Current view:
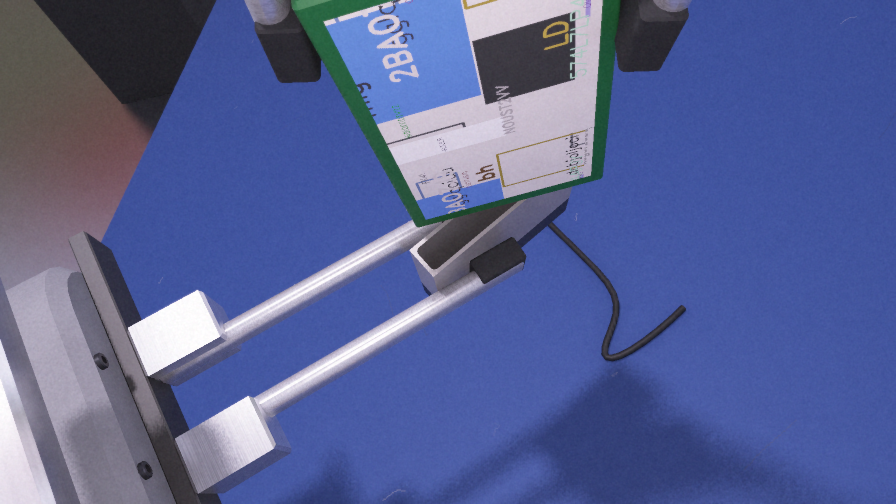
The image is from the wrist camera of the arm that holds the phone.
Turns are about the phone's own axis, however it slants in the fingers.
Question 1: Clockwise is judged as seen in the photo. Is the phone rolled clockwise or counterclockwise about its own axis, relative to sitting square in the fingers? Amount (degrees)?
10° counterclockwise
